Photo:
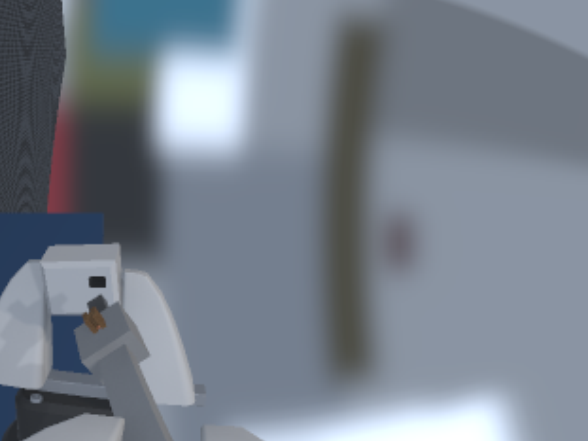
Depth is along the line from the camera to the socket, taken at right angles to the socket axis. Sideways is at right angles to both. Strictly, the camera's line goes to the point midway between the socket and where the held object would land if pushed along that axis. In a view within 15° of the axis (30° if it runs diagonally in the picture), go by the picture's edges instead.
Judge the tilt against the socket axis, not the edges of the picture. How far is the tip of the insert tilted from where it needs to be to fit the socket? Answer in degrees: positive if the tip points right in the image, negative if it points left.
-16°

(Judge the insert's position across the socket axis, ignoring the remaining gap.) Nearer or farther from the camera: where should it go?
farther

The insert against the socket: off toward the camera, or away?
toward the camera

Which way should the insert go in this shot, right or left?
It should go left.

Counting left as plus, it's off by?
-1.6 mm

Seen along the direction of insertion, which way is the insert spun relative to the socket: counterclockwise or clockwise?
It's spun counterclockwise.
